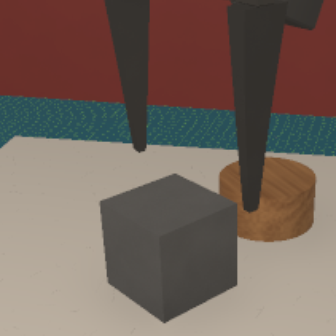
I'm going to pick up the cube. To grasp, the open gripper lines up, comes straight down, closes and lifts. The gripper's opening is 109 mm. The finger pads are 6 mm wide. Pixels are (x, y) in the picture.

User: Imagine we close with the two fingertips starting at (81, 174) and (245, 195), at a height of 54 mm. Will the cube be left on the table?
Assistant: Yes
